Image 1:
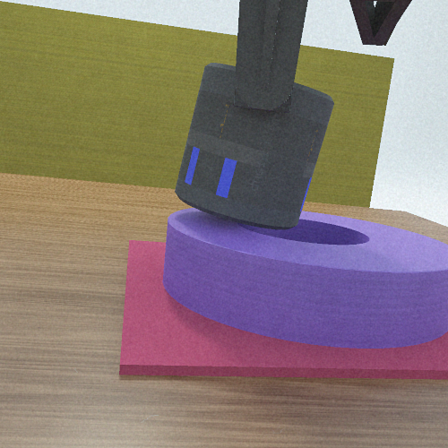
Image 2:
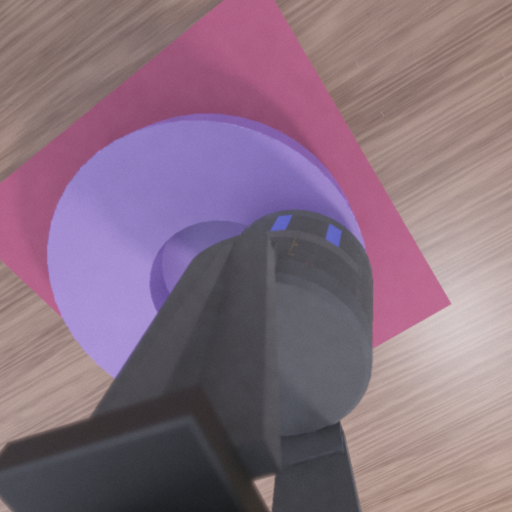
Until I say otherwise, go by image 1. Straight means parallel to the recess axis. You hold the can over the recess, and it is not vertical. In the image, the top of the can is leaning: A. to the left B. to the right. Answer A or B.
B

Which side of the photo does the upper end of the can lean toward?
The right.

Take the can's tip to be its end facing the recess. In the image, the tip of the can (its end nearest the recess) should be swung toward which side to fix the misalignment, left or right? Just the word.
right

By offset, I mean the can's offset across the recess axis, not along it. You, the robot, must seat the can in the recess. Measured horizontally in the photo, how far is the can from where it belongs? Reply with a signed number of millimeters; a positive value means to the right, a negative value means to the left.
-32 mm

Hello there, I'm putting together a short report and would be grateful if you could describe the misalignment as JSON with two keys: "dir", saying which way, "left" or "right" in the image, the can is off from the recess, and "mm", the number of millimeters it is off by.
{"dir": "left", "mm": 32}

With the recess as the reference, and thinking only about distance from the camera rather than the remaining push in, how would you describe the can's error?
Further from the camera than the target
